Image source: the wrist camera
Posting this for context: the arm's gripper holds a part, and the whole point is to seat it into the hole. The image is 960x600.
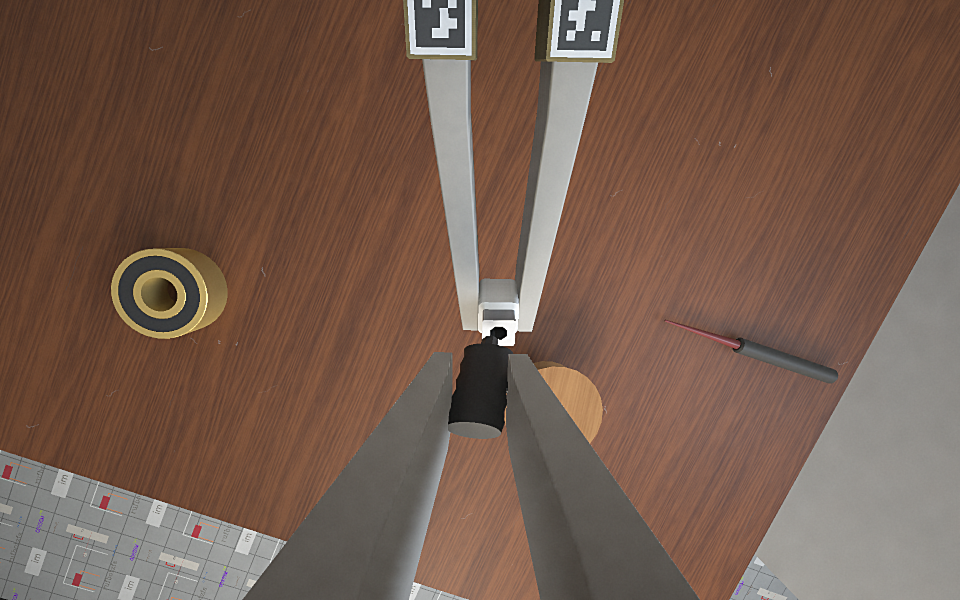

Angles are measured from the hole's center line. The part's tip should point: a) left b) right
a
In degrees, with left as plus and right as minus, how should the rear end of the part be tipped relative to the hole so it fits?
-7.7°
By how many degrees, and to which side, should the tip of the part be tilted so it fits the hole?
7.7° to the left
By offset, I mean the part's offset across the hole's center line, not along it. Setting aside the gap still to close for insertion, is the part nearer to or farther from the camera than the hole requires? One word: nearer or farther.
nearer
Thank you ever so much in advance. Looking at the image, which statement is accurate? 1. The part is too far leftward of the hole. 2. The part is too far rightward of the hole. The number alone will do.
1
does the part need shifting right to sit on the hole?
yes
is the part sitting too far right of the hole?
no
